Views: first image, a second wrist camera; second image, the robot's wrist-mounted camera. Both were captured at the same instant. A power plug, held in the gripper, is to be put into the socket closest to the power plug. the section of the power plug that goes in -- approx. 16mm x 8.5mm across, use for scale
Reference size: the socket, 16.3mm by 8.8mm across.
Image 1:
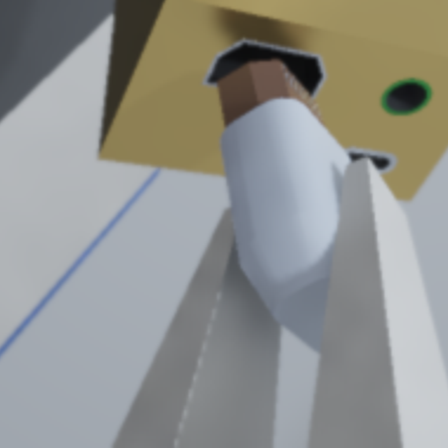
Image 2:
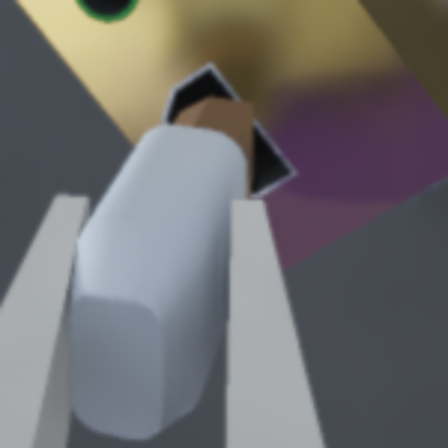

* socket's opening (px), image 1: (270, 71)
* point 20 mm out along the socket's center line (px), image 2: (193, 241)
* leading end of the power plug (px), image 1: (273, 97)
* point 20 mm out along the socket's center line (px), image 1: (283, 187)
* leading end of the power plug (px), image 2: (216, 160)
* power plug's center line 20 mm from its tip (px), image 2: (163, 269)
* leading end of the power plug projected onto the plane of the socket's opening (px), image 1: (270, 71)
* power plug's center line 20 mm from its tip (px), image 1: (303, 214)

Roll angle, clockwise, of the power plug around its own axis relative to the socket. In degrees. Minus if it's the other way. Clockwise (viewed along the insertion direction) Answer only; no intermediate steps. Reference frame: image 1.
38

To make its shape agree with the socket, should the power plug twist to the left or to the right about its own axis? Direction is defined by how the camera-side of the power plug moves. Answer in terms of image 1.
left
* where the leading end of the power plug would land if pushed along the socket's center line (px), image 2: (222, 138)

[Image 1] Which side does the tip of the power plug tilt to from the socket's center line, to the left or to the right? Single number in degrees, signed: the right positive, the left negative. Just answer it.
-6

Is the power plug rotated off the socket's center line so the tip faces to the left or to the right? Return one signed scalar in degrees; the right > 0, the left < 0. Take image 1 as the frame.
-6
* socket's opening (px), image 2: (222, 138)

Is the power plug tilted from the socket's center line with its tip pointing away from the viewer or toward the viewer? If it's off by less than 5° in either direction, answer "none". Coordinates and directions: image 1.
none

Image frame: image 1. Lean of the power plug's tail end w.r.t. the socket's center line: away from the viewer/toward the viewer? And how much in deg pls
3° toward
